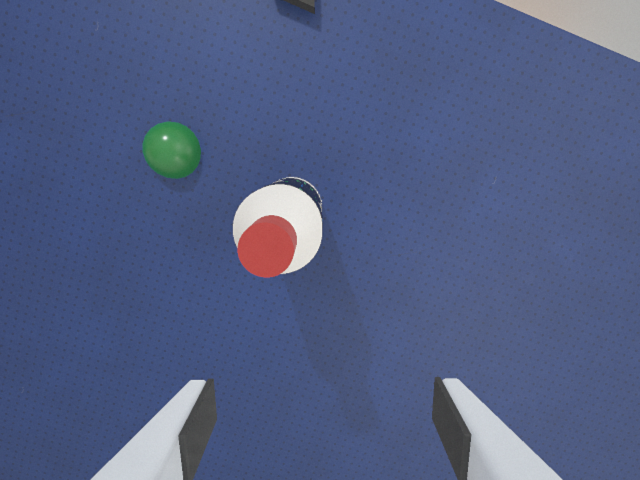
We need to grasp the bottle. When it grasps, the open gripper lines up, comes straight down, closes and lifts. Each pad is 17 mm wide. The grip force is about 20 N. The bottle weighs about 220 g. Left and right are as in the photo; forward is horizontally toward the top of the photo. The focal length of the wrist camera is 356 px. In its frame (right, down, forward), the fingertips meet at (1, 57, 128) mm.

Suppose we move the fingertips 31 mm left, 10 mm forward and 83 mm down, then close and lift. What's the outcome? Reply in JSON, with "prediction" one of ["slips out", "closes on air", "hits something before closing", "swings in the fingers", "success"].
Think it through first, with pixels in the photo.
Open fingertips: (203, 289) and (337, 288)
Their height above the table: 134 mm
Way in: clear.
Between the pads: nothing. They close 7 mm to the side of it.
Answer: {"prediction": "closes on air"}
